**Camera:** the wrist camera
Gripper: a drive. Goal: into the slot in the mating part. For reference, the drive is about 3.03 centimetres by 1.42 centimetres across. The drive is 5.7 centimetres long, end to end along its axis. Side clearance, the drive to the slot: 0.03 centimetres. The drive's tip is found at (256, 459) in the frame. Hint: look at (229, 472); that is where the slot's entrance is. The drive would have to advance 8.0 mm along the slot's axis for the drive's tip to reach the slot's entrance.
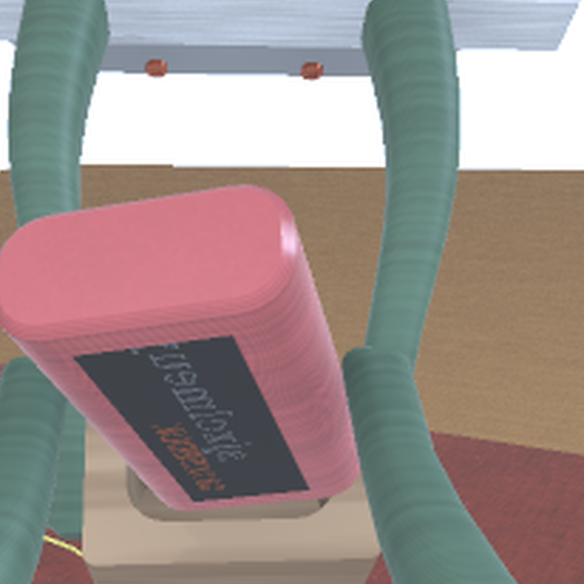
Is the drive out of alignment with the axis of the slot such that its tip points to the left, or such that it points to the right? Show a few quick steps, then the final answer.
Tip at (256, 459)
50 mm back along its center line: (156, 291)
If it were straight, that would be at (273, 280)
The difference has a component of 116.1 px to the left
At about 10.01 px/mm, that's 116.1 / 10.01 = 11.6 mm
Its rear end leans asin(11.6 / 50) = 13° that way, so its tip points to the right
So: right
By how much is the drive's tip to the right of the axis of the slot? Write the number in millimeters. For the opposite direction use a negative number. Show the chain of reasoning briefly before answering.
Tip at (256, 459), slot at (229, 472)
Gap along the axis ≈ 8.0 mm
Pushed straight in, it lands at (255, 478)
Its miss has a component of 25.3 px to the right
Scale that way ≈ 6.72 px/mm
Offset = 25.3 / 6.72 = 3.8 mm
So: 3.8
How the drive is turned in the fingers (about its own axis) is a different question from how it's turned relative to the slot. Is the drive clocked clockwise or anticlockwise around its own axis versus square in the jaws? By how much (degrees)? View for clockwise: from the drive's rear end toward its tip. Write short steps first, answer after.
Across its tip, its midline runs from (162, 469) to (355, 448)
Square in the fingers, that would run from (162, 469) to (355, 448)
So it's rolled about 0°
So: 0 degrees
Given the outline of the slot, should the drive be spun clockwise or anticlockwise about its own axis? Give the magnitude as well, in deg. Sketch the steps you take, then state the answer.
Across its tip, its midline runs from (162, 469) to (355, 448)
Matched to the slot, that would run from (162, 469) to (355, 448)
So it's rolled about 0°
So: 0 degrees
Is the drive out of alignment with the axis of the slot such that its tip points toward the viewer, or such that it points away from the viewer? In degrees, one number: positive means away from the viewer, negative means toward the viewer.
1
